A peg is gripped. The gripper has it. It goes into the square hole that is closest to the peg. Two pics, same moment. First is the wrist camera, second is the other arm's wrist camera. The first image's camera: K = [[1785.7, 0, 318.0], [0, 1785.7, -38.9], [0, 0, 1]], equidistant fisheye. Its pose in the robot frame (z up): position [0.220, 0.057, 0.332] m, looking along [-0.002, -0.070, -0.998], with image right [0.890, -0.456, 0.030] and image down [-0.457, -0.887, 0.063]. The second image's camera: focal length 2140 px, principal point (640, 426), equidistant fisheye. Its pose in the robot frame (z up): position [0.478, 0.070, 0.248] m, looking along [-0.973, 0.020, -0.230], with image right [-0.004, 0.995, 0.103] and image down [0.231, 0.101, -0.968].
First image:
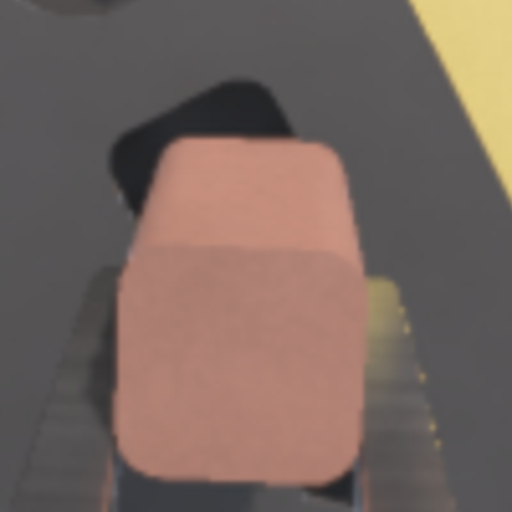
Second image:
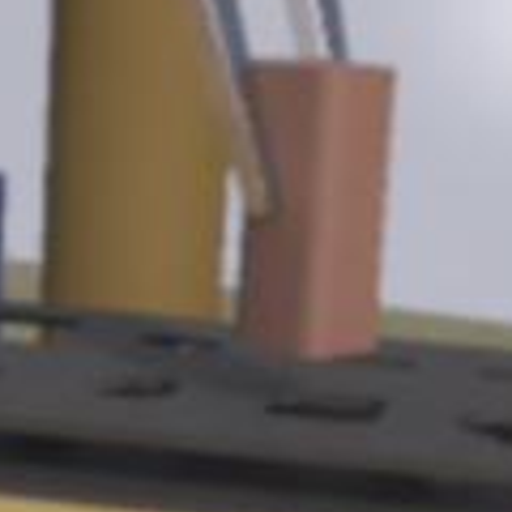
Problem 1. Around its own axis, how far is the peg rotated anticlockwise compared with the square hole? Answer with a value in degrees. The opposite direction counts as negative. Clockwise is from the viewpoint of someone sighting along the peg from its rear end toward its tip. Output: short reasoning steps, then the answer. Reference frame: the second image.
Across its tip, its midline runs from (261, 333) to (350, 353)
Matched to the square hole, that would run from (248, 338) to (361, 348)
So it's rolled about 30° clockwise
Final answer: -30
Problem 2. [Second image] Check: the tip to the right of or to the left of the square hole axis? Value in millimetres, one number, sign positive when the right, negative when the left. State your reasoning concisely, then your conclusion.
Tip at (304, 343), square hole at (324, 405)
Gap along the axis ≈ 8.4 mm
Pushed straight in, it lands at (300, 405)
Its miss has a component of 23.4 px to the left
Scale that way ≈ 7.53 px/mm
Offset = 23.4 / 7.53 = 3.1 mm
Final answer: -3.1
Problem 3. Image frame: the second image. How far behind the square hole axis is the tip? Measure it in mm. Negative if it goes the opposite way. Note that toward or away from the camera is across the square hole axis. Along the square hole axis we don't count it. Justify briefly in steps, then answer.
Tip at (304, 343), square hole at (324, 405)
Gap along the axis ≈ 8.4 mm
Pushed straight in, it lands at (300, 405)
Its miss has a component of 1.9 px toward the viewer
Scale that way ≈ 1.77 px/mm
Offset = 1.9 / 1.77 = 1.1 mm
Final answer: -1.1
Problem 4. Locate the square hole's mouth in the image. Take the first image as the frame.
(218, 188)
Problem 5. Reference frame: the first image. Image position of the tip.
(248, 231)
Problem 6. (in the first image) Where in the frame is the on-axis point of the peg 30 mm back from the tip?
(242, 335)
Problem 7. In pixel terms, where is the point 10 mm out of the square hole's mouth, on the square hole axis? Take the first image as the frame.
(215, 211)
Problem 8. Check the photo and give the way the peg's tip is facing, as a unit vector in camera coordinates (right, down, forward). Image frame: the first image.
[-0.03, -0.08, 1.00]
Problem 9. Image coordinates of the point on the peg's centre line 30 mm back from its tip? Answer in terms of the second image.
(320, 115)
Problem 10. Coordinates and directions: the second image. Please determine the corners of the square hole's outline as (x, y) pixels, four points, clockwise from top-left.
(275, 386), (390, 398), (375, 425), (254, 413)
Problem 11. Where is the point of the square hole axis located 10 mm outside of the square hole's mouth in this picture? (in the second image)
(329, 331)
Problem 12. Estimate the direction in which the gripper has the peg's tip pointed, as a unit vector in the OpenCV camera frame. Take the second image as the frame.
[-0.09, 0.97, 0.22]
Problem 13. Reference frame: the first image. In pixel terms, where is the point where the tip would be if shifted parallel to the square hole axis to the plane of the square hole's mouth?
(249, 210)
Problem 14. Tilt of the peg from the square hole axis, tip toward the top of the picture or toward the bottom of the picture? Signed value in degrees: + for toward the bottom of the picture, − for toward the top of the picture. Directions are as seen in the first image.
-1
